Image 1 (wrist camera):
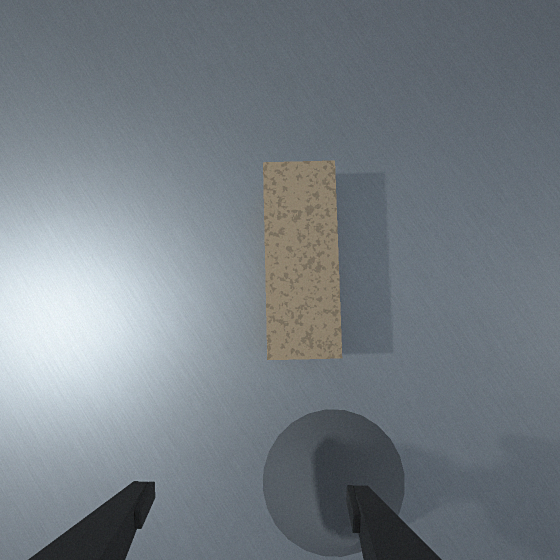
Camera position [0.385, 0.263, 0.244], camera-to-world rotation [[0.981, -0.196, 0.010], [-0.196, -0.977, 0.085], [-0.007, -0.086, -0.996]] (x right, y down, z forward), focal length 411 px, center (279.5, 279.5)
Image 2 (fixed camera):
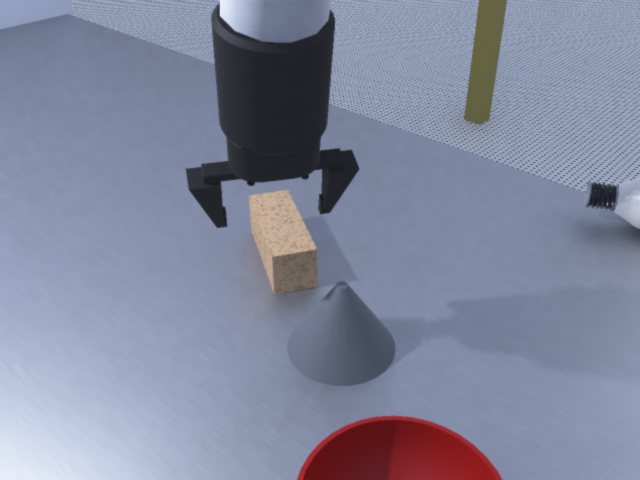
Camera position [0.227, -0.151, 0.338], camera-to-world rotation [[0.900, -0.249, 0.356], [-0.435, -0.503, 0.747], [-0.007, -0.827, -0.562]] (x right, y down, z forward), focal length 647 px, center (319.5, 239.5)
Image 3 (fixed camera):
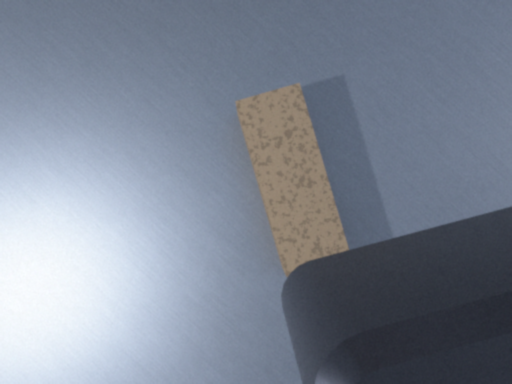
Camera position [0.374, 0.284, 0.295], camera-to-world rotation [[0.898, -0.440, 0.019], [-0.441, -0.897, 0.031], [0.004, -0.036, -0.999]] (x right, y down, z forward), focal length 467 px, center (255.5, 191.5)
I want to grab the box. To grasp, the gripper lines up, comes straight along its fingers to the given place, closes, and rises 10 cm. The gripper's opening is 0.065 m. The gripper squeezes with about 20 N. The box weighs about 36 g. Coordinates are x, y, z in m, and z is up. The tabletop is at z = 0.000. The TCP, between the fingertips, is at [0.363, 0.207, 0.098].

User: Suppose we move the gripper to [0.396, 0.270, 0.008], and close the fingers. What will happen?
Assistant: It's held firmly, and lifts cleanly.

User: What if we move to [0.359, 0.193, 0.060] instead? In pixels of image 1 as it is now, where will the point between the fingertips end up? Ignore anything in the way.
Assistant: [255, 489]

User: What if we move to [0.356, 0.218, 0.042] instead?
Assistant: [242, 419]

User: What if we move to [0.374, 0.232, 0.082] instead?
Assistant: [271, 399]

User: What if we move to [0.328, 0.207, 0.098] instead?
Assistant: [149, 511]

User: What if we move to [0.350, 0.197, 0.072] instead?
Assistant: [229, 494]
